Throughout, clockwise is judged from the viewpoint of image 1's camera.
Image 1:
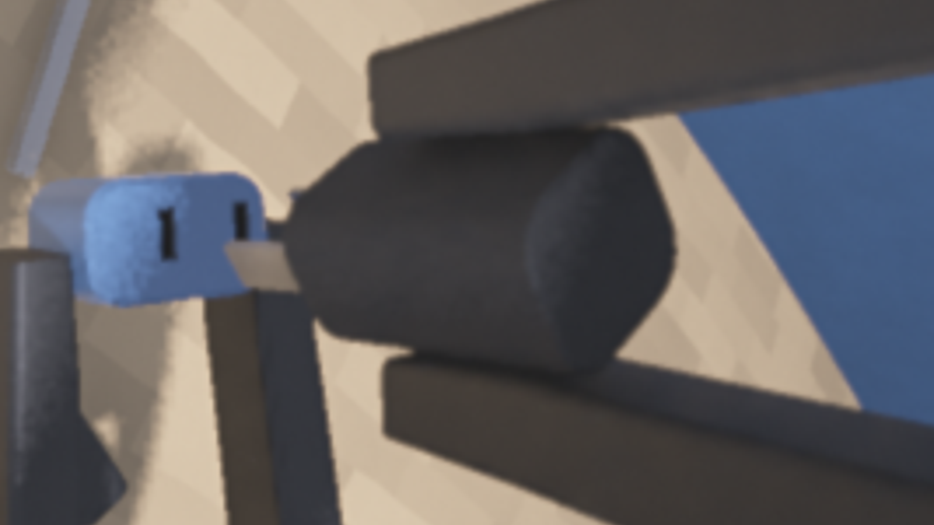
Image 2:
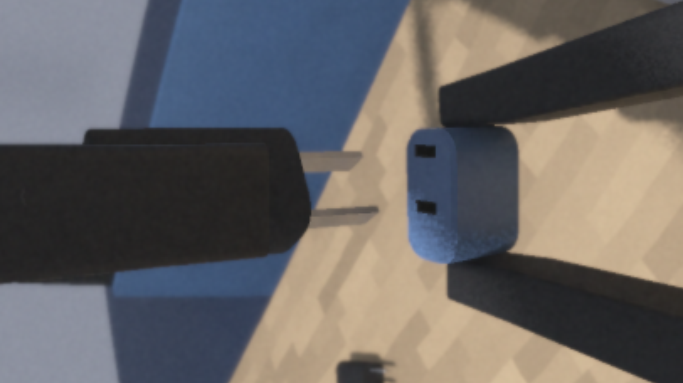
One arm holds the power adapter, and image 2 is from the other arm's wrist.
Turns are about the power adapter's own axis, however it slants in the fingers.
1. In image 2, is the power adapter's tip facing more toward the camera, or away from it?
away
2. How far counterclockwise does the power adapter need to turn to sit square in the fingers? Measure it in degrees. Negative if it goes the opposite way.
-30
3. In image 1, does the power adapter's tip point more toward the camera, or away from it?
away
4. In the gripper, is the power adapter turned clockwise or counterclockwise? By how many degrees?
counterclockwise, 30°
